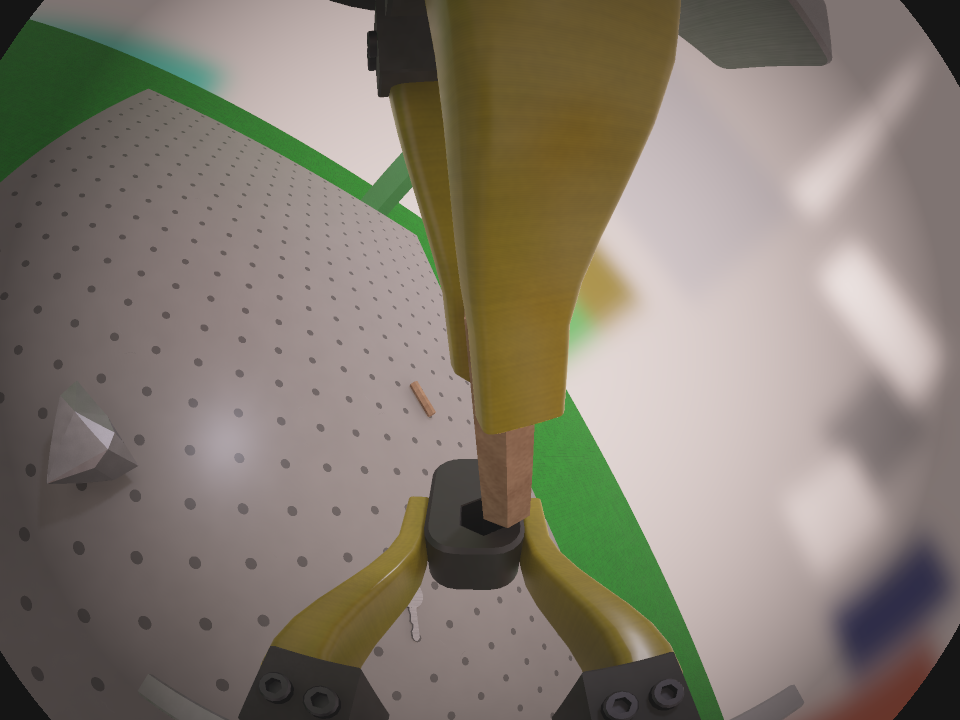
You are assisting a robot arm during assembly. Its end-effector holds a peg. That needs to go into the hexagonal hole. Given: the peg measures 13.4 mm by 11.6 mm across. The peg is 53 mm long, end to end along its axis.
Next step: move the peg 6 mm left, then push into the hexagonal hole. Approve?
No. Tilt the peg's tail end 4 deg right and 7 deg farther from the camera, pivoting on its tip. Then make that move, and push it straight in.

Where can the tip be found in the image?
(505, 507)

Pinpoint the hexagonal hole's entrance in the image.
(483, 515)

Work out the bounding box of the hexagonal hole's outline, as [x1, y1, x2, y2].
[460, 498, 507, 533]

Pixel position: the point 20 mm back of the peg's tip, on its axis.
(504, 453)

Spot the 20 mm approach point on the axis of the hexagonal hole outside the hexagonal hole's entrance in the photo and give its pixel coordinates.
(485, 457)

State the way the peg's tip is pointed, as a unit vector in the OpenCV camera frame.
[0.08, 0.88, 0.47]

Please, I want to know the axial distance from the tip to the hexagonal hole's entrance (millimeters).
3 mm

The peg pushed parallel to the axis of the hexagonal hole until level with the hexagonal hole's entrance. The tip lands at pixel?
(505, 515)
